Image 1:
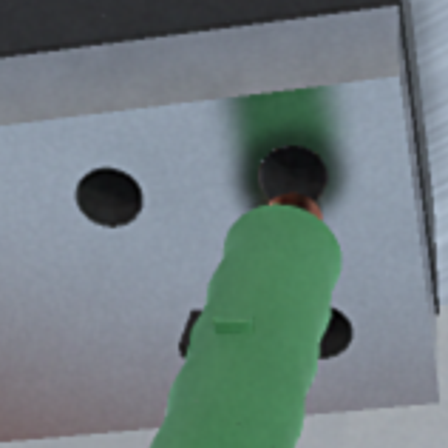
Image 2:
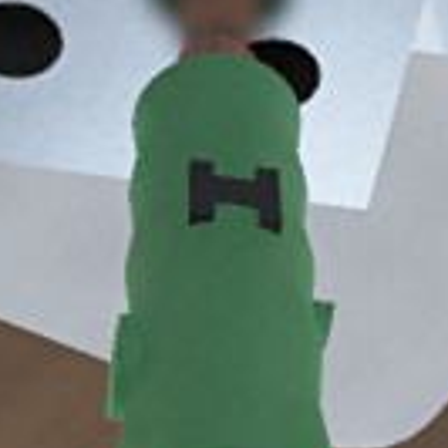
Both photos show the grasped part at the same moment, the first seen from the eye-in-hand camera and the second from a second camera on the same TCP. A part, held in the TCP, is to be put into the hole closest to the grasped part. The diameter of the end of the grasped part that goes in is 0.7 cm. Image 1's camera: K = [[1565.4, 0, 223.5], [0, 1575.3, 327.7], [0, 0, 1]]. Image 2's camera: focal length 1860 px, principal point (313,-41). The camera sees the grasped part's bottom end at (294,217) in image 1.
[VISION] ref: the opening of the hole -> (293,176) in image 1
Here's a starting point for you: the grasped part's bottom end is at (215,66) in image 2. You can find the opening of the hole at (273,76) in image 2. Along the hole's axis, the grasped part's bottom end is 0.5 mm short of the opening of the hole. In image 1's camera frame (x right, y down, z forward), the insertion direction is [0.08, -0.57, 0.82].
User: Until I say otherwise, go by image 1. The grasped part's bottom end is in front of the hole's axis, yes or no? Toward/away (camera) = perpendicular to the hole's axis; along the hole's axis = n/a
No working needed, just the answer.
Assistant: no
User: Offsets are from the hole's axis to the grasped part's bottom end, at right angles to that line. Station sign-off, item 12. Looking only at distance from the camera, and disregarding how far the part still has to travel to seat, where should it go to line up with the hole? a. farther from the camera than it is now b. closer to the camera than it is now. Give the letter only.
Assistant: b
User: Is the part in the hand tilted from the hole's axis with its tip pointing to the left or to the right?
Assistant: right
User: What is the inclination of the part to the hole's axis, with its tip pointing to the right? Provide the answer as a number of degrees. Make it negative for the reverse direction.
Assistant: 6.1
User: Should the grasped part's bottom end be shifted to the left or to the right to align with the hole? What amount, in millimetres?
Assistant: 0.6 mm left
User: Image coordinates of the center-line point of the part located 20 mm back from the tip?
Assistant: (266,309)
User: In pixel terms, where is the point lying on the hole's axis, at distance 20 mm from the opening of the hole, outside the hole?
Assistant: (284,266)
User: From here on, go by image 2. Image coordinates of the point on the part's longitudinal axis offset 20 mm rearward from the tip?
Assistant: (218,203)
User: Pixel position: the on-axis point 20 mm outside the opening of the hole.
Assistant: (275,233)
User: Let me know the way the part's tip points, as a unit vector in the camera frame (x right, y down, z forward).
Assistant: [-0.06, -0.48, 0.87]
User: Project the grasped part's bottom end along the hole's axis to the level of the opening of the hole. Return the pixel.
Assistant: (215,62)
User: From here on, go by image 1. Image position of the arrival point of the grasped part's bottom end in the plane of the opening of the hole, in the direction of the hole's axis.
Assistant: (294,214)
